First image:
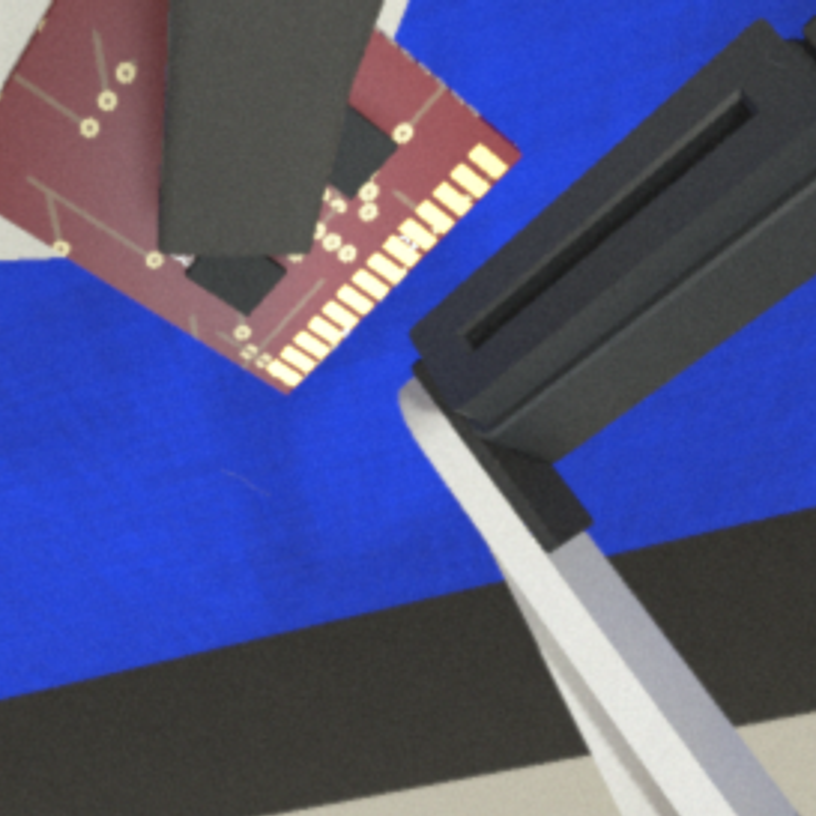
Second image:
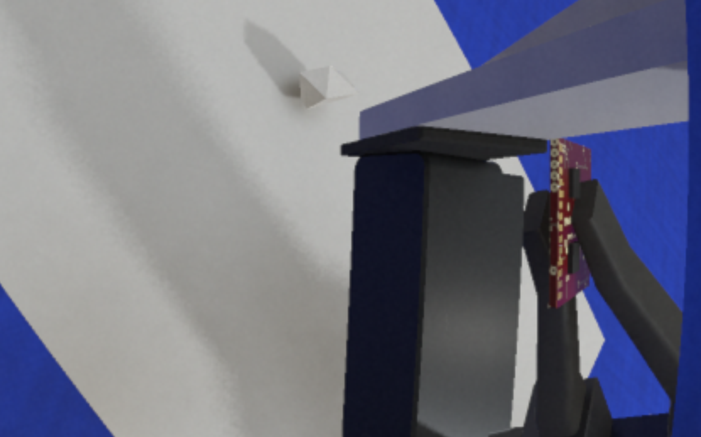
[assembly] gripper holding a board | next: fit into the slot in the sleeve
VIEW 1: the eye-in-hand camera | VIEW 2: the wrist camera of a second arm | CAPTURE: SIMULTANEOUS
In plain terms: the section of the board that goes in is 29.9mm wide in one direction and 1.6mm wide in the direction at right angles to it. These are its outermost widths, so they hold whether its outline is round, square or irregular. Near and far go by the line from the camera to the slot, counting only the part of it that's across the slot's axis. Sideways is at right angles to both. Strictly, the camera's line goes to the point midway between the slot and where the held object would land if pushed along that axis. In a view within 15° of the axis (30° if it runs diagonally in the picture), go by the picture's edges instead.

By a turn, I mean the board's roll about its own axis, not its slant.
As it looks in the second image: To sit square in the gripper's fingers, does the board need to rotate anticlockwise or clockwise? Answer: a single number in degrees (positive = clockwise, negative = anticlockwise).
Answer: -11
